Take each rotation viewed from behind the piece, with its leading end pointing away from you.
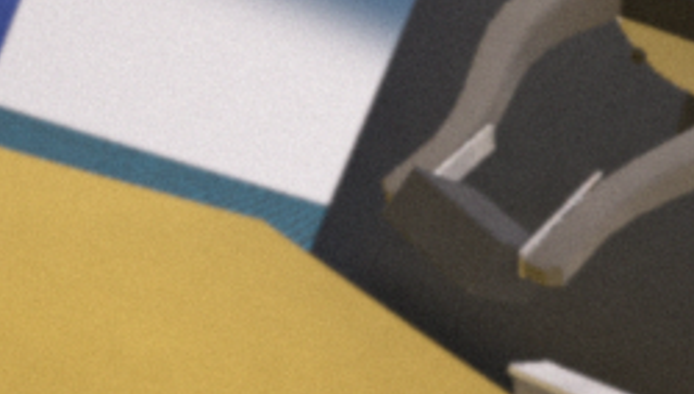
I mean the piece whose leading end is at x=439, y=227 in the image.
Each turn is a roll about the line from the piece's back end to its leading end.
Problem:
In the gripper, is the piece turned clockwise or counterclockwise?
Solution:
counterclockwise
